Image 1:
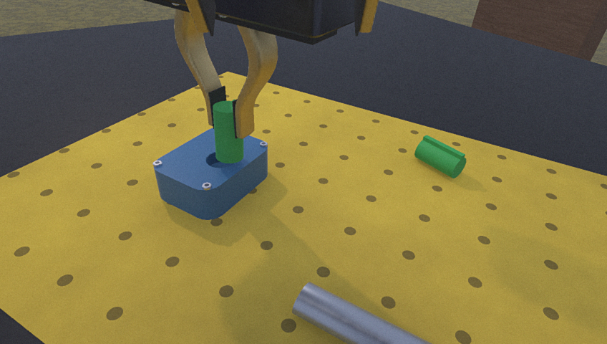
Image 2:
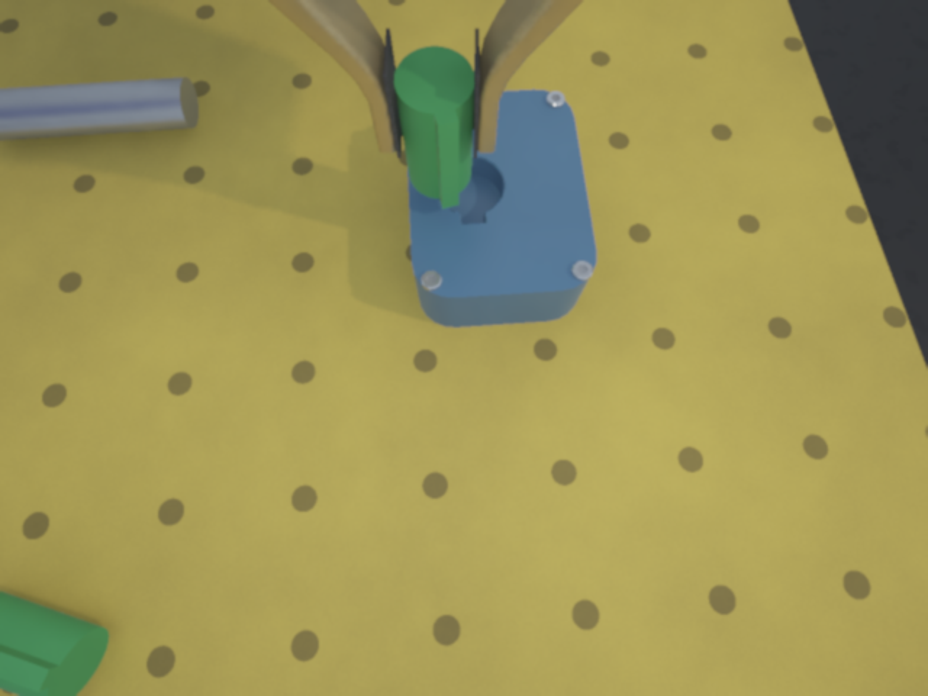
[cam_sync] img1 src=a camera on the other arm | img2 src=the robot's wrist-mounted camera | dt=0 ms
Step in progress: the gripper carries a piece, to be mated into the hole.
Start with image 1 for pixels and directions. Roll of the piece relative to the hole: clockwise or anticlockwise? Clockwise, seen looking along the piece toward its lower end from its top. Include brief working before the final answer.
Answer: Across its lower end, its midline runs from (217, 153) to (242, 159)
Matched to the hole, that would run from (219, 152) to (240, 160)
So it's rolled about 11° anticlockwise
Final answer: anticlockwise
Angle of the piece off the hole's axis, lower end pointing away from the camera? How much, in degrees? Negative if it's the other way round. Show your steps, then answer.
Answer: Lower end at (229, 156)
30 mm back along its center line: (228, 115)
If it were straight, that would be at (226, 116)
The difference has a component of 0.8 px further from the camera
At about 0.73 px/mm, that's 0.8 / 0.73 = 1.1 mm
Its top leans asin(1.1 / 30) = 2° that way, so its lower end points nearer to the camera
Final answer: -2
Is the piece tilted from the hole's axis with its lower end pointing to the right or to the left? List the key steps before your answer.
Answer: Lower end at (229, 156)
30 mm back along its center line: (228, 115)
If it were straight, that would be at (226, 116)
The difference has a component of 1.5 px to the right
At about 1.6 px/mm, that's 1.5 / 1.6 = 0.9 mm
Its top leans asin(0.9 / 30) = 2° that way, so its lower end points to the left
Final answer: left
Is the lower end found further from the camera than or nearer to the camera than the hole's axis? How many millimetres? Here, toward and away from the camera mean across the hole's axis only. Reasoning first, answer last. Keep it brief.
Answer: Image 1: lower end at (229, 156), hole at (221, 159)
Image 2: lower end at (440, 170), hole at (470, 184)
Let g be the gap along the axis, d the offset away from image 1's camera, and s the offset to the right in image 1
s ≈ 5.9 mm
In image 1 it looks 1.4 mm out along the axis: 0.83 g + 0.55 d - 0.01 s = 1.4
In image 2 it looks 3.7 mm out along the axis: 0.57 g - 0.55 d - 0.61 s = 3.7
Solving: g = 6.3 mm, d = -6.8 mm
Final answer: nearer, 6.8 mm
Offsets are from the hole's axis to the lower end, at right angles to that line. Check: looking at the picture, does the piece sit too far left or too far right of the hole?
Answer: Too far right
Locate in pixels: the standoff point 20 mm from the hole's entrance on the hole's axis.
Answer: (219, 134)
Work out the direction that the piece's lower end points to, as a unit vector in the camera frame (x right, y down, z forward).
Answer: [-0.07, 0.84, 0.54]
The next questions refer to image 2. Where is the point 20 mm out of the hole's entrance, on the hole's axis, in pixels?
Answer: (471, 140)
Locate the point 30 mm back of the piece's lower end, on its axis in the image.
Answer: (435, 98)
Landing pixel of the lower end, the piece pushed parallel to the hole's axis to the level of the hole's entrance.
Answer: (440, 183)
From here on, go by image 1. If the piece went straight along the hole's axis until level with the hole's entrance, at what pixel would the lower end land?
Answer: (230, 163)
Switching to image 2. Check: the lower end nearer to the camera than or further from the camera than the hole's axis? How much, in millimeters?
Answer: further, 0.5 mm
